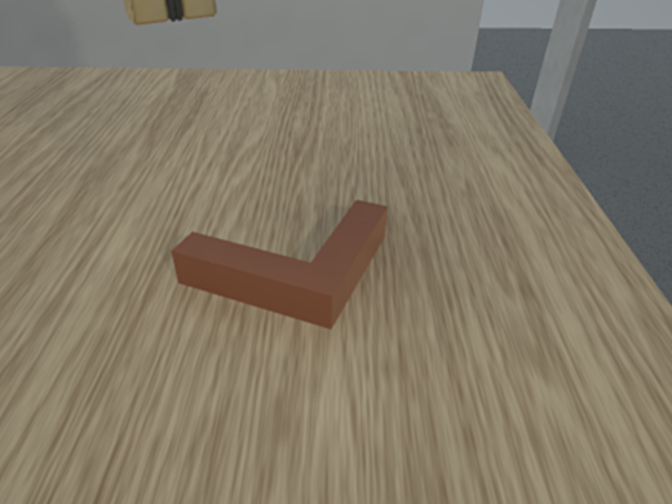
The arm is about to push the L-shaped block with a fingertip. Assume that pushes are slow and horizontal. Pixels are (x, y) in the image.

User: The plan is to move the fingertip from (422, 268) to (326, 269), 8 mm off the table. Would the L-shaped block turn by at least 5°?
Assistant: No
